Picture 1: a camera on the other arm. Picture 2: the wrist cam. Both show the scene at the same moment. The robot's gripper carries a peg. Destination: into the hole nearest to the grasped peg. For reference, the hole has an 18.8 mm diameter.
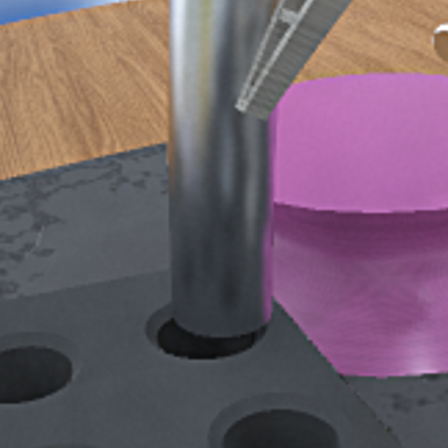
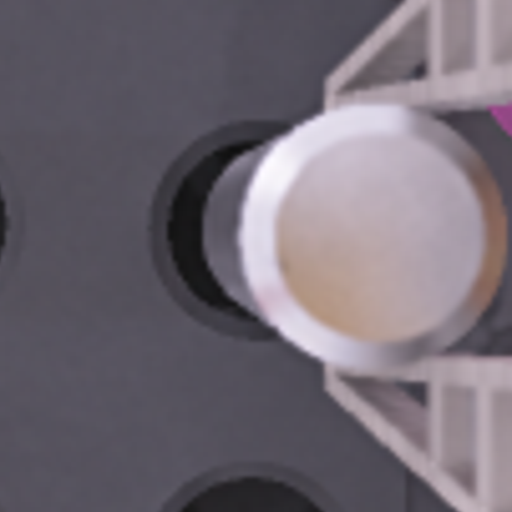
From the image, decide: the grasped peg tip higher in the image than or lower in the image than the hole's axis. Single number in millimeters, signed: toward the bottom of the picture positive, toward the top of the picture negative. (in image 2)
0

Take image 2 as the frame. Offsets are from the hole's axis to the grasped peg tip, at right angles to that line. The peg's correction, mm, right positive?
-3 mm

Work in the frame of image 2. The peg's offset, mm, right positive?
3 mm
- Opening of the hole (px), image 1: (206, 325)
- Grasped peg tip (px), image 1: (222, 320)
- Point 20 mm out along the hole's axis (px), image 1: (202, 227)
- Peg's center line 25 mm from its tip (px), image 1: (221, 195)
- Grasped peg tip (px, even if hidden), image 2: (292, 230)
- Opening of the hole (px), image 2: (259, 230)
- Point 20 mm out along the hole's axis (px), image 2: (272, 234)
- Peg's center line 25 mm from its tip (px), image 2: (317, 232)
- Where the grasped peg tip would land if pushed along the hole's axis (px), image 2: (291, 230)
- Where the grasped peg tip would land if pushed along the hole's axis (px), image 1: (222, 322)

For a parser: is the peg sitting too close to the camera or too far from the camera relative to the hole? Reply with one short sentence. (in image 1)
It is too far from the camera.

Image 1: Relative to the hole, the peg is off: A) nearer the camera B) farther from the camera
B
